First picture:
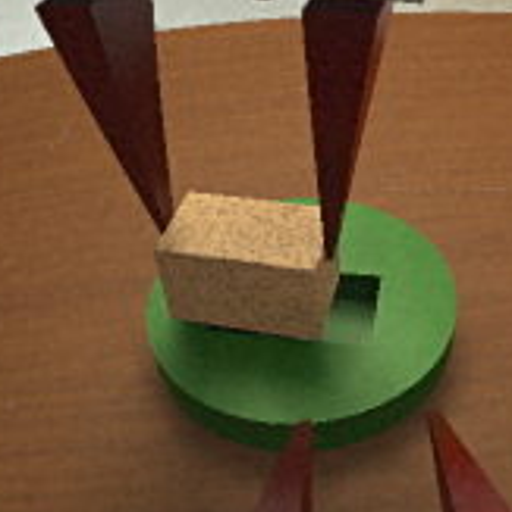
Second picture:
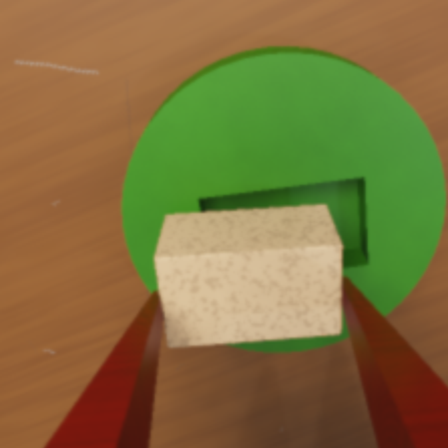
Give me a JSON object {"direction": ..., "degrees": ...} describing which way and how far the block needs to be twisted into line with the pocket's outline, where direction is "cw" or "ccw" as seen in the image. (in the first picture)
{"direction": "ccw", "degrees": 4}

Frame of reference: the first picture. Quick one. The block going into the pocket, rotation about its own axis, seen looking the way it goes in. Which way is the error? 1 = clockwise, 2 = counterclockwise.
1

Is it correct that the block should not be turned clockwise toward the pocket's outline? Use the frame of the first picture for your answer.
Yes

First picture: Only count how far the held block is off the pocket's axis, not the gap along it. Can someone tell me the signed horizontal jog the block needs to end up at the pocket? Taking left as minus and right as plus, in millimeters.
+11.7 mm
